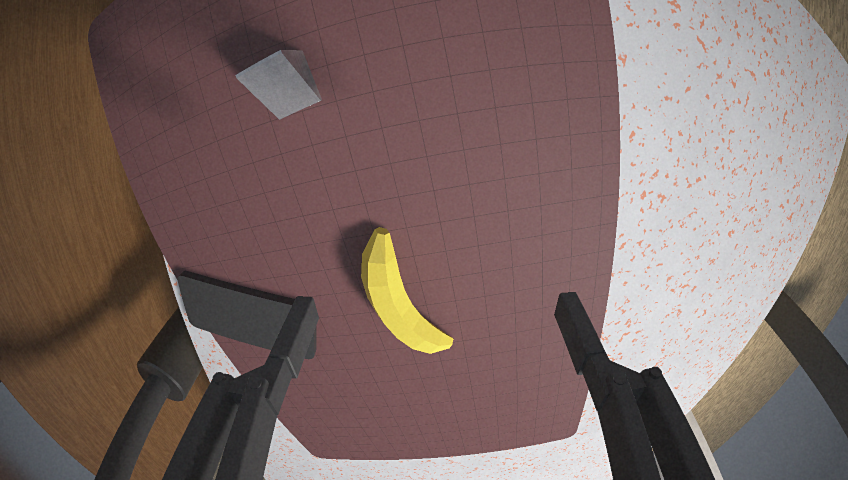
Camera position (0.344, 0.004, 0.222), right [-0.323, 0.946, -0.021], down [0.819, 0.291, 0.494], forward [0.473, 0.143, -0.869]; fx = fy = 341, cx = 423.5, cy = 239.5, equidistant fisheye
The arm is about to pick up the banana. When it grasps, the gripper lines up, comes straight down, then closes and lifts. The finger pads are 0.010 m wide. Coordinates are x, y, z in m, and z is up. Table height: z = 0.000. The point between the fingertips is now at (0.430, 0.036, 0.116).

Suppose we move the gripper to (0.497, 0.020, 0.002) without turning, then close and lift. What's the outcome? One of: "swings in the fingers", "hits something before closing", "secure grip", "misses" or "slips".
secure grip

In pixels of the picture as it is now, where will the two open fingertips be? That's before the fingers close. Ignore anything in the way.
(324, 268) and (451, 267)

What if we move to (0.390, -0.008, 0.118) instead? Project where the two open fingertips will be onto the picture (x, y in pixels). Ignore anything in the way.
(222, 198) and (505, 187)

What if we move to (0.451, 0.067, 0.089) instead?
(379, 318) and (566, 312)

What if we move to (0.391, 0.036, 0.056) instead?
(362, 177) and (555, 175)

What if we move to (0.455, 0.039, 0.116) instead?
(316, 346) and (533, 344)

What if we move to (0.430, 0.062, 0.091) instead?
(380, 289) and (581, 283)

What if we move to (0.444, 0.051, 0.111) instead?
(344, 331) and (562, 326)

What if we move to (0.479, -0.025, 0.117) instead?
(202, 335) and (386, 349)

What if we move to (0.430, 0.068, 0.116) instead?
(388, 328) and (609, 318)
